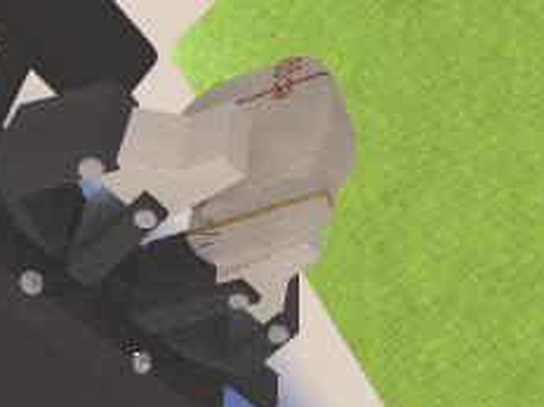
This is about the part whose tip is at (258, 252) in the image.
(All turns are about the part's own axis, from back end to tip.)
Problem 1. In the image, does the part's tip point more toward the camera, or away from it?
toward
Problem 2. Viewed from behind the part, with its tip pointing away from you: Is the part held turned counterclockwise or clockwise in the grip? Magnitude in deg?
counterclockwise, 14 deg
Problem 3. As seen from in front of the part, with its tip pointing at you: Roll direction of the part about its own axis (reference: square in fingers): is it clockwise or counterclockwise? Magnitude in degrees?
clockwise, 14 deg
